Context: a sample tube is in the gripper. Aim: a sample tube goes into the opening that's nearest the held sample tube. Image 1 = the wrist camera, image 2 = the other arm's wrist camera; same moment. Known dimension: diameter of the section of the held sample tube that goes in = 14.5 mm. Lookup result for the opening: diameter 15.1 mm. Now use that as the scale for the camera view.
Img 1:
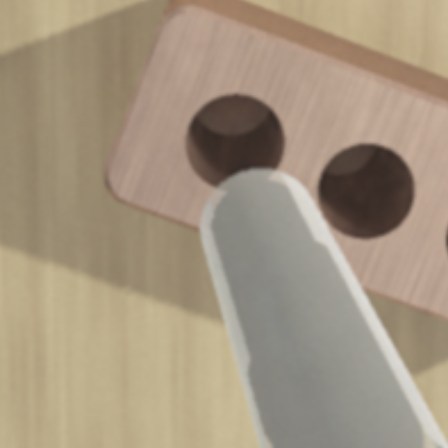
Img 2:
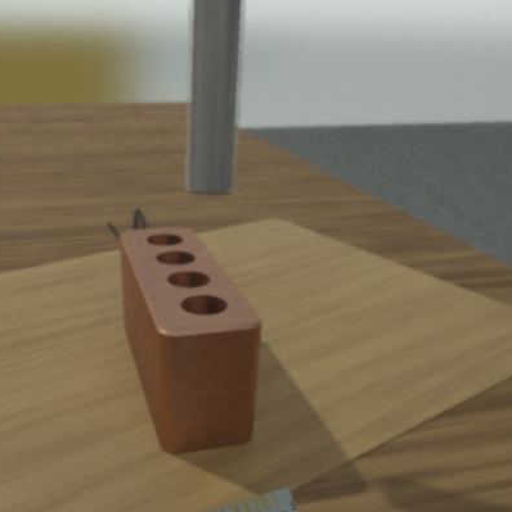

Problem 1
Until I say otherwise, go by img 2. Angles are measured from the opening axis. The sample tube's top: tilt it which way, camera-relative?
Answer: Toward the camera.
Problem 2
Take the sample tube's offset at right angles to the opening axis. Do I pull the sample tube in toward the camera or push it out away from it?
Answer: Pull it in toward the camera, 3.4 mm.
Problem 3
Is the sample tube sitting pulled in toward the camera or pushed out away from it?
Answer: Pushed out away from the camera, 3.4 mm.
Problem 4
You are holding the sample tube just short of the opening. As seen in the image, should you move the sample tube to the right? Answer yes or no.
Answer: No
